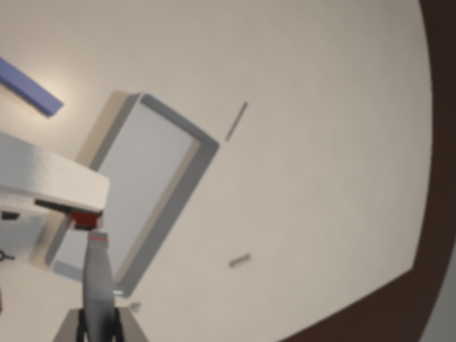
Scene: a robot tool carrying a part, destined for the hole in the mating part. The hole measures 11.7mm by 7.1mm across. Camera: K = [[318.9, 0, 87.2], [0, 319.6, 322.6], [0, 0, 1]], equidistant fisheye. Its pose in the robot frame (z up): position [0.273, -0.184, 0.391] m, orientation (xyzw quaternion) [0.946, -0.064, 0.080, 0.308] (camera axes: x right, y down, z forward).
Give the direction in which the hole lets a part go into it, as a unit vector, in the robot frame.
[0.20, 0.78, -0.59]

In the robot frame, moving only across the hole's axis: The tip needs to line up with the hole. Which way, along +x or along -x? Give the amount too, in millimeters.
-x, 6.3 mm

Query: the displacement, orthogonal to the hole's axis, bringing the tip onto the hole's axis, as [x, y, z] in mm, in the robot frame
[-6.3, 1.8, 0.3]

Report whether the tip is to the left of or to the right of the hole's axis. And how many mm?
right, 6.2 mm

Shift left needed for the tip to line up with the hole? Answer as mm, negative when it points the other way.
+6.2

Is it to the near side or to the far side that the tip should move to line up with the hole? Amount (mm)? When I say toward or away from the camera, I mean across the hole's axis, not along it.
Can't tell exactly from this view: somewhere between 5.0 mm to the near side and 5.0 mm to the far side. A closer look or another angle would help.

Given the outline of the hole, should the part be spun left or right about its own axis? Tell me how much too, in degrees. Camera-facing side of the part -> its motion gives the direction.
Hard to tell from this view: somewhere between 18° left and 13° right. A closer look or another angle would help.

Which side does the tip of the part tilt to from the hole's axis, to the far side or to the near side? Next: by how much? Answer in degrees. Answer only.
far side, 5°

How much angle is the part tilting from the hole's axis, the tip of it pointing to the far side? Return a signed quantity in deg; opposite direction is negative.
+5
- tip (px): (95, 234)
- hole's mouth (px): (84, 228)
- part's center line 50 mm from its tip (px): (100, 327)
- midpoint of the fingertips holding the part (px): (99, 323)
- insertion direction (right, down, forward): [0.03, -1.00, 0.03]
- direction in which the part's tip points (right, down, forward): [-0.04, -0.99, 0.11]
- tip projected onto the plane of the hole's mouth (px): (95, 229)
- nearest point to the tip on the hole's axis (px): (84, 232)
